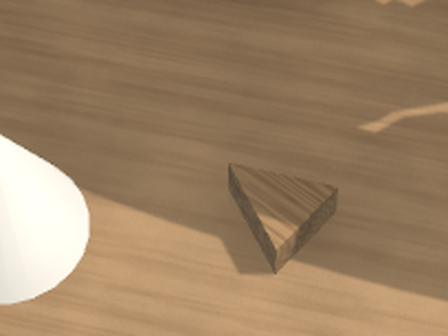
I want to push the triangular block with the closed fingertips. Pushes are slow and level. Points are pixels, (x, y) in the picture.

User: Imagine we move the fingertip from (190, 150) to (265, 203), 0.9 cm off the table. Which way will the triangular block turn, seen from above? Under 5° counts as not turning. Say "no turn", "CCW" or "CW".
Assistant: no turn

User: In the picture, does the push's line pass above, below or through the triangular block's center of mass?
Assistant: Through it

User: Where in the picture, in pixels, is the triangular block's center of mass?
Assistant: (280, 212)

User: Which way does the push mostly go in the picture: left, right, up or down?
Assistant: right
